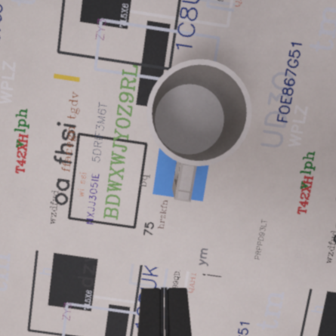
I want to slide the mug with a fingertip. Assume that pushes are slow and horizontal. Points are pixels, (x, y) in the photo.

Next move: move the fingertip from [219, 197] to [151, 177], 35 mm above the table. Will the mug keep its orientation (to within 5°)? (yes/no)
no
